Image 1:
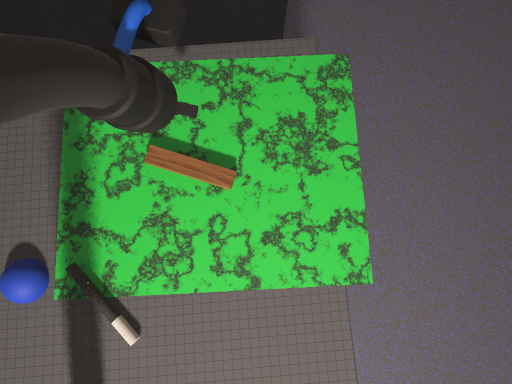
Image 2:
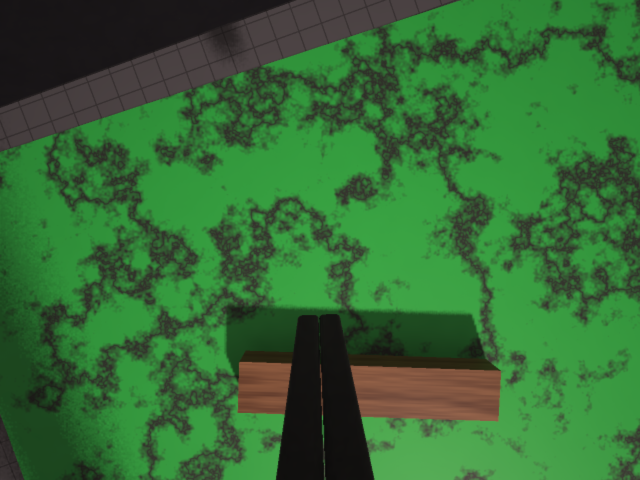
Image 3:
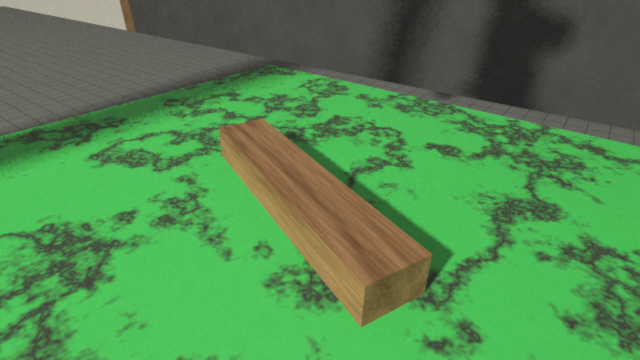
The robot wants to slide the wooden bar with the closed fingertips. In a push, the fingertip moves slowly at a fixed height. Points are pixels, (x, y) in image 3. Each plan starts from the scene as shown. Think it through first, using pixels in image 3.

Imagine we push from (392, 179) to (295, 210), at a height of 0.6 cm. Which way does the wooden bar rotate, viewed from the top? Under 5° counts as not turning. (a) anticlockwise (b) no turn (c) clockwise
Center of mass: (296, 191)
Looking along the push, its line passes 0.9 cm left of the center of mass.
Pushing on the left turns it clockwise.
Answer: c

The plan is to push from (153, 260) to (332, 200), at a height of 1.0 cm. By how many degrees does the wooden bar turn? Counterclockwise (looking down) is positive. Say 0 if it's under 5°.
Center of mass: (296, 191)
Looking along the push, its line passes 1.6 cm right of the center of mass.
Pushing on the right turns it counterclockwise.
Answer: 20

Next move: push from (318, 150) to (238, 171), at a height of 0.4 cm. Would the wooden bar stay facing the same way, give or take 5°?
Center of mass: (296, 191)
Looking along the push, its line passes 3.8 cm right of the center of mass.
Pushing on the right turns it counterclockwise.
Answer: No

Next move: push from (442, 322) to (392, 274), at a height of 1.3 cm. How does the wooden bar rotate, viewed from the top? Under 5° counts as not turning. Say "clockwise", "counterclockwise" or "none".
Center of mass: (296, 191)
The line of the push goes through the center of mass.
That leaves almost no lever to turn it.
Answer: none

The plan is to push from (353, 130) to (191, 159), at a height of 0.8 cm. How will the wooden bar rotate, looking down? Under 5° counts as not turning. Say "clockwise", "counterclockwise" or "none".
Center of mass: (296, 191)
Looking along the push, its line passes 5.1 cm right of the center of mass.
Pushing on the right turns it counterclockwise.
Answer: counterclockwise
